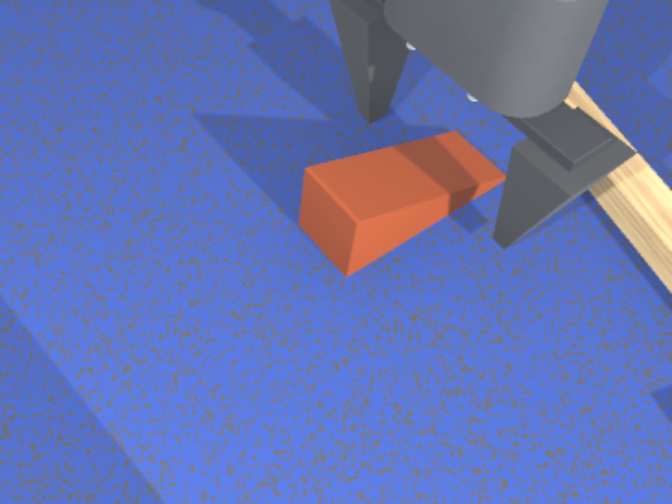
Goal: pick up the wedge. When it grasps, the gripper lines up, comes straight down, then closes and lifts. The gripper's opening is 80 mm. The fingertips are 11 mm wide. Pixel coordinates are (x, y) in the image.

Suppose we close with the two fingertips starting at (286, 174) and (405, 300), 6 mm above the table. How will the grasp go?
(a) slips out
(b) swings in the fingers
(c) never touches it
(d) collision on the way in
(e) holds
e
